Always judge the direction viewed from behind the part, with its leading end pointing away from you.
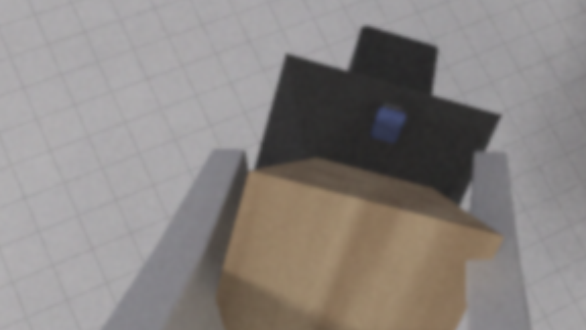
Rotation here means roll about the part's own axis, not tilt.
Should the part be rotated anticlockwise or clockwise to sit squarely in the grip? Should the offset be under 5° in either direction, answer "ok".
anticlockwise
